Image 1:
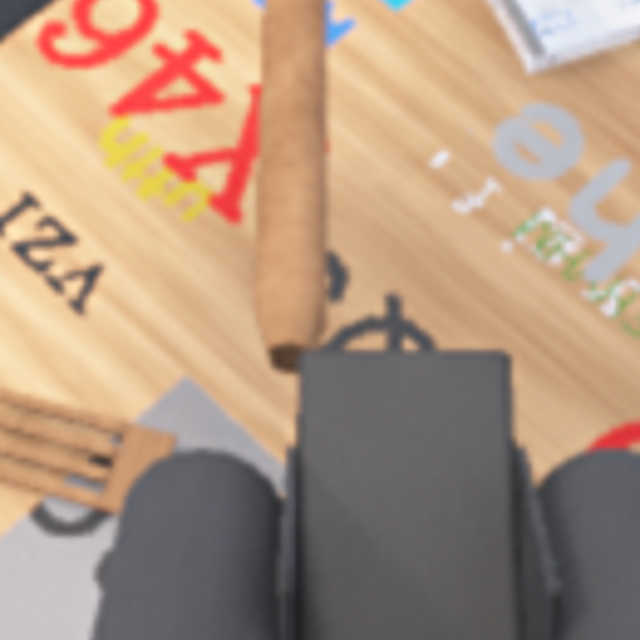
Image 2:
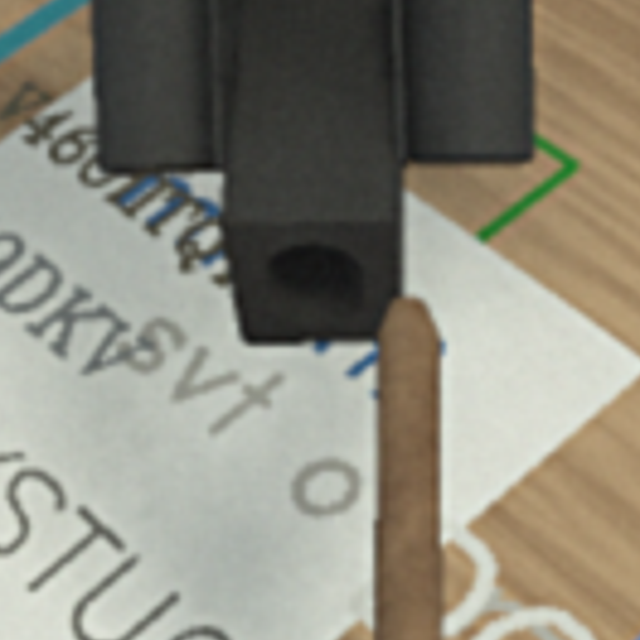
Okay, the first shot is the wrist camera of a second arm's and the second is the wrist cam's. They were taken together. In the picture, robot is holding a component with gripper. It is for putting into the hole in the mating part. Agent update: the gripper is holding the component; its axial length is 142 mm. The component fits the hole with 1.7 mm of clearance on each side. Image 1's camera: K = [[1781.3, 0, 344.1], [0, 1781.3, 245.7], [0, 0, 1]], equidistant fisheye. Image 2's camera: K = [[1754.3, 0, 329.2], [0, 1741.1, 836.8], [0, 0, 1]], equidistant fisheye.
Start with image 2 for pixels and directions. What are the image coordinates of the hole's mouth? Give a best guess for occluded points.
[314, 286]
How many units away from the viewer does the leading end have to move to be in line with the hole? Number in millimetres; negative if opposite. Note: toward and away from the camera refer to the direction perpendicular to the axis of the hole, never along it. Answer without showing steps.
1
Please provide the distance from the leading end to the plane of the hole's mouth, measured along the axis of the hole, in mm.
4
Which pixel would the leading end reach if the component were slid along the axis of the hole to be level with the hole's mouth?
[408, 283]
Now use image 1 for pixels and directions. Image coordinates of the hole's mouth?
[401, 399]
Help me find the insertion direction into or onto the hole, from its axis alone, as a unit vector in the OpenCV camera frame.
[0.00, 0.87, -0.49]
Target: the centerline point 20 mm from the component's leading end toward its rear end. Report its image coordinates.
[293, 149]
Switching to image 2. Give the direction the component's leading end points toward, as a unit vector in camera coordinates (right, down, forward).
[0.02, -0.94, 0.33]
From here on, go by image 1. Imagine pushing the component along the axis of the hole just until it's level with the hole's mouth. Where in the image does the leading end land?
[289, 399]
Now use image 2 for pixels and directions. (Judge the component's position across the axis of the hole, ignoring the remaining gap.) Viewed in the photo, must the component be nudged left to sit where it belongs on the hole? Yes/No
Yes
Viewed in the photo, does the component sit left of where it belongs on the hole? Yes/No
No
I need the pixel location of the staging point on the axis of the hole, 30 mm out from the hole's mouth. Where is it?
[302, 560]
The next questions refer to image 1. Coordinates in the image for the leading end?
[290, 358]
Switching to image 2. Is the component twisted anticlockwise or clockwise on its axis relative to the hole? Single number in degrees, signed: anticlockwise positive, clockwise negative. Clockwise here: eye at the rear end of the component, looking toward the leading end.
-4
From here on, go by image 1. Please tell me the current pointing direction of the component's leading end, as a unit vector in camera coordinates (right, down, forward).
[0.00, 0.85, -0.52]
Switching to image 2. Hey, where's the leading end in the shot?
[408, 312]
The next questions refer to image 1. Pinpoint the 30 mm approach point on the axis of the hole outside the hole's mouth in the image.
[395, 81]
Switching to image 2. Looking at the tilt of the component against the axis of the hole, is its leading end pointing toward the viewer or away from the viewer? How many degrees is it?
2° toward
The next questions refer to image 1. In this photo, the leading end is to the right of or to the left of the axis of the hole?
left
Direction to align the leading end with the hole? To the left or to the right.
right
